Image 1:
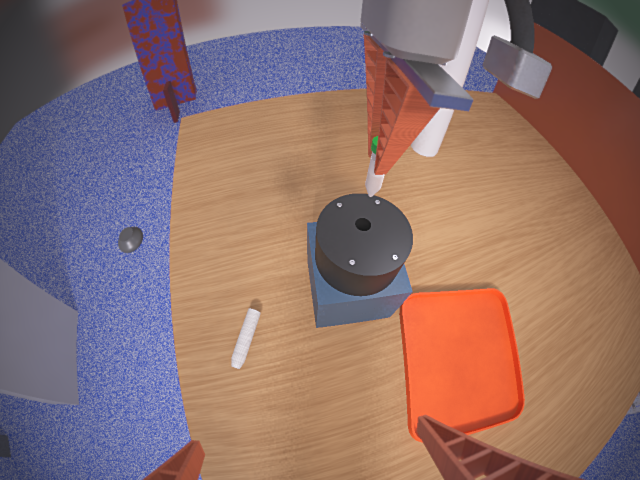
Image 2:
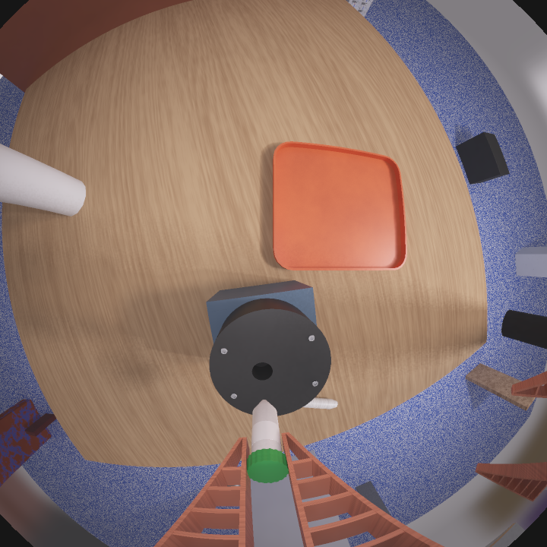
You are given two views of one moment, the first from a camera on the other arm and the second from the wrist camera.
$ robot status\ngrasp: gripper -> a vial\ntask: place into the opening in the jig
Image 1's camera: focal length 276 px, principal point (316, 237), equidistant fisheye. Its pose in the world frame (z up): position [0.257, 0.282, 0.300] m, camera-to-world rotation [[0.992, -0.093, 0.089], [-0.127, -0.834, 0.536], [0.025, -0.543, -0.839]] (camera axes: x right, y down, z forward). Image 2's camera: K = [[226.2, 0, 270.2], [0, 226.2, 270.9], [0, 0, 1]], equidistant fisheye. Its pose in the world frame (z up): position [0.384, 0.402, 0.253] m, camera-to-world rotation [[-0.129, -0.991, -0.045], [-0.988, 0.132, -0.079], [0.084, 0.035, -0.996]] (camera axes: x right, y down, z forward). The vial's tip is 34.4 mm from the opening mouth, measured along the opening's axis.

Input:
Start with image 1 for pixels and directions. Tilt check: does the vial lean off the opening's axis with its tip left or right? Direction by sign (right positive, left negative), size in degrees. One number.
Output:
0

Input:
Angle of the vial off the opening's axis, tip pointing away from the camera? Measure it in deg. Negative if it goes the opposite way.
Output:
-2

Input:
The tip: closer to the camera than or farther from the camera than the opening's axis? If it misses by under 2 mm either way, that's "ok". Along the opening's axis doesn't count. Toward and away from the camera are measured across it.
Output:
ok
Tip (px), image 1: (370, 195)
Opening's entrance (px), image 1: (363, 224)
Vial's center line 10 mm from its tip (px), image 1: (373, 185)
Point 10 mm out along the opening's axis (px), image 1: (365, 216)
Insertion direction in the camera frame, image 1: [-0.02, 0.54, 0.84]
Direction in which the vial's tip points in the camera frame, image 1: [-0.04, 0.57, 0.82]
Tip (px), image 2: (264, 401)
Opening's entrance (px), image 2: (262, 371)
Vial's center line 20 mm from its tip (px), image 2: (265, 426)
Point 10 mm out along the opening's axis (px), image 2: (263, 378)
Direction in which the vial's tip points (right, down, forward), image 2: [-0.05, -0.02, 1.00]
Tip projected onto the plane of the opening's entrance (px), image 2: (261, 371)
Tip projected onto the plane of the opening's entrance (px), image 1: (362, 223)

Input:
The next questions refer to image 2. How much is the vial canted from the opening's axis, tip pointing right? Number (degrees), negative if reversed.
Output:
+2

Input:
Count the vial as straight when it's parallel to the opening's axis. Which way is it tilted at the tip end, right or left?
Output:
right
